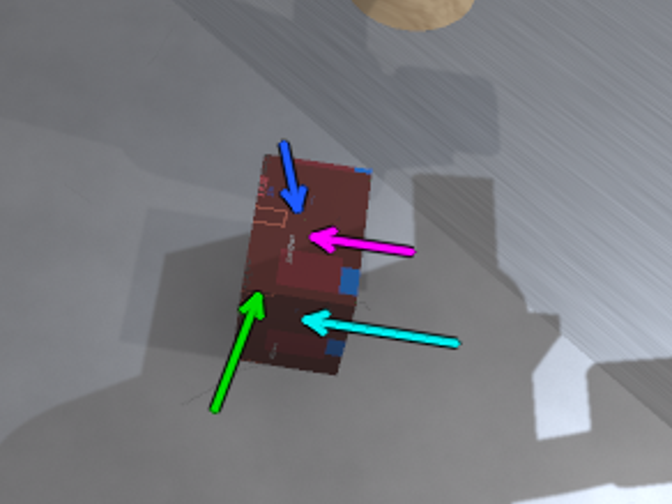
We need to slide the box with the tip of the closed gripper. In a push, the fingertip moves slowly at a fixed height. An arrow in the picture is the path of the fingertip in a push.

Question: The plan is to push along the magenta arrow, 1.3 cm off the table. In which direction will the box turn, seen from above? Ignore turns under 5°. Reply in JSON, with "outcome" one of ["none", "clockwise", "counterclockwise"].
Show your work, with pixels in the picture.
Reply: The push goes from (411, 251) to (314, 237).
In the picture, it goes mostly left.
The center of mass is at (300, 266). Projected to the push's height, it's at (297, 285).
The push's line passes above the center of mass.
Pushing left, above the center of mass, turns it counterclockwise.
Answer: {"outcome": "counterclockwise"}
